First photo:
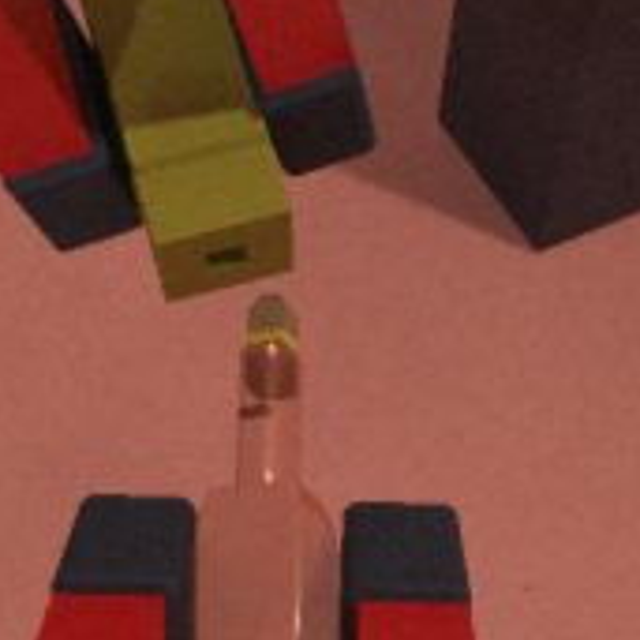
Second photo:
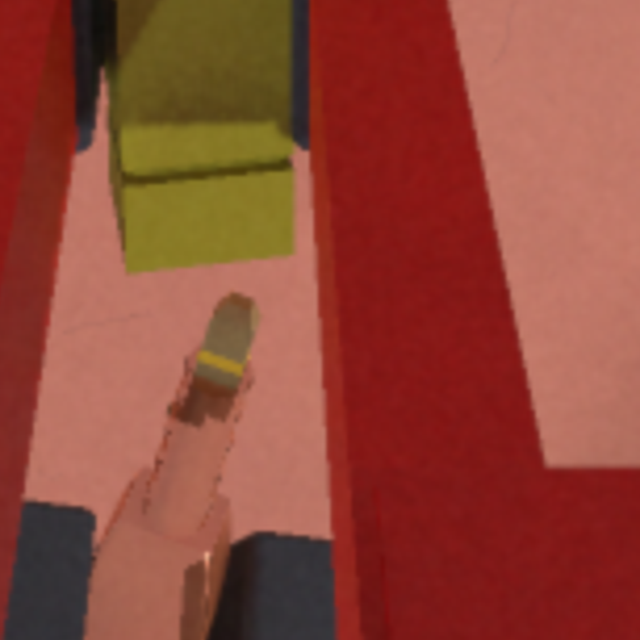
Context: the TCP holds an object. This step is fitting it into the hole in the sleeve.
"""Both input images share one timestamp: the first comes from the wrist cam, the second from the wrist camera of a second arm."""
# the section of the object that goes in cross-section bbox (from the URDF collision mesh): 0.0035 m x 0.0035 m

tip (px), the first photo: [273, 298]
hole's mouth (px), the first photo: [227, 258]
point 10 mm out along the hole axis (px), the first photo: [256, 355]
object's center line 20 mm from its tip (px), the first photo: [267, 511]
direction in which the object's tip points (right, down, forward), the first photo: [0.01, -0.93, 0.36]
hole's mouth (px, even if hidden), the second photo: [199, 219]
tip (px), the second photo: [241, 300]
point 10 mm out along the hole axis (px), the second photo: [202, 332]
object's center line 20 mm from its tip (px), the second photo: [171, 523]
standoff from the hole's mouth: 6 mm
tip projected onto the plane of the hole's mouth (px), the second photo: [239, 231]
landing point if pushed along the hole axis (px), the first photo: [255, 240]
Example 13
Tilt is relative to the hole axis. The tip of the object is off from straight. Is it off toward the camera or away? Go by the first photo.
away
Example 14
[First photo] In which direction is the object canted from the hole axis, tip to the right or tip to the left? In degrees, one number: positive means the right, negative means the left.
17.0
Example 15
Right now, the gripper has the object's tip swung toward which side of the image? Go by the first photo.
Right
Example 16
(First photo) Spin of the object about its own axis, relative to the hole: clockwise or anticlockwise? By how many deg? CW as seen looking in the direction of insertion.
Unclear from this view: probably between 14.0 degrees anticlockwise and 53.0 degrees anticlockwise. I'd look again from closer, or from another side.
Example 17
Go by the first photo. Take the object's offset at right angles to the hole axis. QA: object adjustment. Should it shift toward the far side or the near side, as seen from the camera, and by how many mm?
Far side, 2 mm
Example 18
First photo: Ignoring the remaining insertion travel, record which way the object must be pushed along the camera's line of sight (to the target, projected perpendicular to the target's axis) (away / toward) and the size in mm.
Away, 2 mm
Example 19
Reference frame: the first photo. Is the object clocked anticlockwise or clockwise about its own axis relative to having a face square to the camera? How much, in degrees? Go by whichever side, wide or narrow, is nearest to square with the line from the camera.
Unclear from this view: probably between 4.0 degrees clockwise and 41.0 degrees anticlockwise. I'd look again from closer, or from another side.
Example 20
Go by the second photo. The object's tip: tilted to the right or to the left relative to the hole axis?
right
